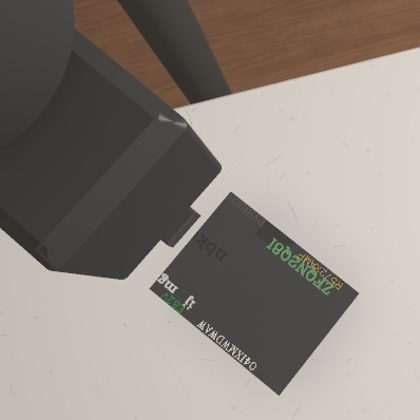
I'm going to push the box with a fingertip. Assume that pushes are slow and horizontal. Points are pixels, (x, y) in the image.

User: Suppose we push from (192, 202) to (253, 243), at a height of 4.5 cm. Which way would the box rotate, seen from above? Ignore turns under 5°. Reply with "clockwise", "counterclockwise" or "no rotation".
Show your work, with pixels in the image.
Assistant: In the image, it goes mostly right.
The center of mass is at (260, 292). Projected to the push's height, it's at (255, 291).
The push's line passes above the center of mass.
Pushing right, above the center of mass, turns it clockwise.
Answer: clockwise
